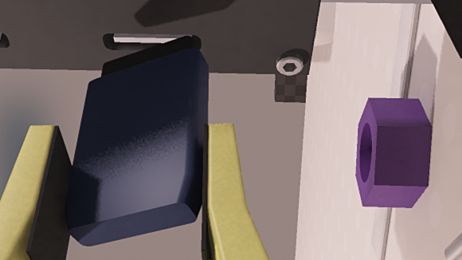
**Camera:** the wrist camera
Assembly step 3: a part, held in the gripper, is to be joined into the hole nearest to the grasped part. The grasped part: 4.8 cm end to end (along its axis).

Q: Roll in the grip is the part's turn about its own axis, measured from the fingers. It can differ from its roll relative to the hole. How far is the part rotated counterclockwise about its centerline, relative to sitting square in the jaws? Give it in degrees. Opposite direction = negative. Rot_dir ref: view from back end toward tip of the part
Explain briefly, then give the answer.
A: Across its tip, its midline runs from [105, 71] to [196, 41]
Square in the fingers, that would run from [99, 57] to [200, 56]
So it's rolled about 21° counterclockwise
Answer: 21
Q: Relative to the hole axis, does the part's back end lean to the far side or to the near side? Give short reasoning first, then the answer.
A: Tip at [149, 57]
30 mm back along its center line: [139, 152]
If it were straight, that would be at [135, 163]
The difference has a component of 9.9 px to the near side
At about 2.58 px/mm, that's 9.9 / 2.58 = 3.8 mm
Its back end leans asin(3.8 / 30) = 7° that way, so its tip points to the far side
Answer: Near side
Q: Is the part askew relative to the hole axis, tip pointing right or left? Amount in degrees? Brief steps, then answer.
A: Tip at [149, 57]
30 mm back along its center line: [139, 152]
If it were straight, that would be at [135, 163]
The difference has a component of 2.8 px right
At about 4.82 px/mm, that's 2.8 / 4.82 = 0.6 mm
Its back end leans asin(0.6 / 30) = 1° that way, so its tip points left
Answer: 1° left
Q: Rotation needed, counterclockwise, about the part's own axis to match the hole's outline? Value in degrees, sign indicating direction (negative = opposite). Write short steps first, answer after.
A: Across its tip, its midline runs from [105, 71] to [196, 41]
Matched to the hole, that would run from [99, 57] to [200, 56]
So it's rolled about 21° counterclockwise
Answer: -21
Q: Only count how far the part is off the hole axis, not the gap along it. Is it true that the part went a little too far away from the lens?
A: No
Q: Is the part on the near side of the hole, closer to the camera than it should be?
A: Yes
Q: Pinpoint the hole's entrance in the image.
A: [152, 42]
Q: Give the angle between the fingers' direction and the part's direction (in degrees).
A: 0
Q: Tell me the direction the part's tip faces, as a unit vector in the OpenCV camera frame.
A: [0.00, -0.80, 0.60]
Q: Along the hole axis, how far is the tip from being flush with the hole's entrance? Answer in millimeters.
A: 7.8 mm
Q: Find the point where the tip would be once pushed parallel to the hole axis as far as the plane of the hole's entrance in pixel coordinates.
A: [153, 32]
